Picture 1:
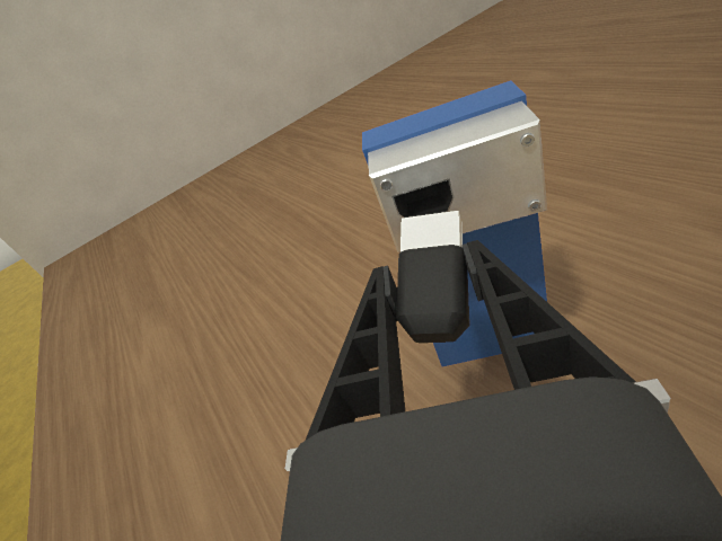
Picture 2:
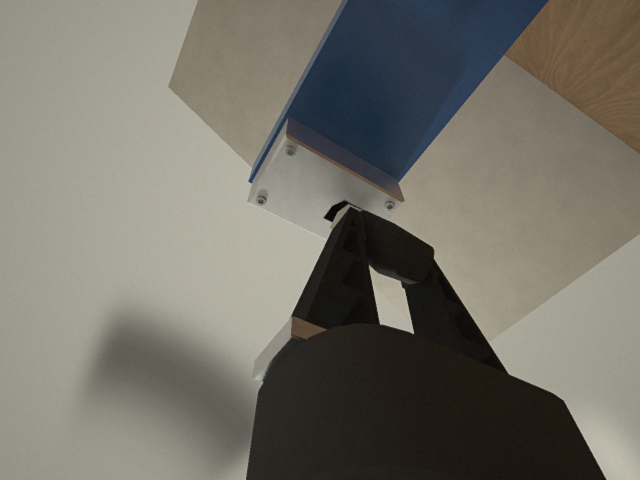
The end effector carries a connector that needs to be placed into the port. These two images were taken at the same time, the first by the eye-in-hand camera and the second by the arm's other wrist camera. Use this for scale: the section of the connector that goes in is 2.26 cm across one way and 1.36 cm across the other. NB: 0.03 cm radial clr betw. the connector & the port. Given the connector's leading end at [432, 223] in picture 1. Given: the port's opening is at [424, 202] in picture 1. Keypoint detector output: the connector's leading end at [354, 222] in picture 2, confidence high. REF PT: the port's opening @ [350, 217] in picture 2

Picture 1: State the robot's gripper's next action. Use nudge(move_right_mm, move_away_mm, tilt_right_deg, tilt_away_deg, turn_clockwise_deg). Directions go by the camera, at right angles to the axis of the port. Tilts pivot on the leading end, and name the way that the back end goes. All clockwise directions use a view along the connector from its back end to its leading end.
nudge(-1.2, -4.2, 12, -23, 0)
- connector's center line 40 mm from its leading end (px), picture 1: [433, 316]
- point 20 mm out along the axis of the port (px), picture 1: [431, 229]
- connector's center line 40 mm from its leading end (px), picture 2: [402, 257]
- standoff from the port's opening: 10.2 mm
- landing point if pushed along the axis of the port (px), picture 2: [353, 210]
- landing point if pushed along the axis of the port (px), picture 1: [429, 210]
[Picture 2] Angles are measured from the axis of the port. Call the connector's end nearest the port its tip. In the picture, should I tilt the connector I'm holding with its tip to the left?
No
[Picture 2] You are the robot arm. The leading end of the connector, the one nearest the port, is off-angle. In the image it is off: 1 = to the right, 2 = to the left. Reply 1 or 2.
2
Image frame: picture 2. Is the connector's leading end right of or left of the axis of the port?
right
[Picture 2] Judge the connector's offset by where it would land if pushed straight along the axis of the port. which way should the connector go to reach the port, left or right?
left
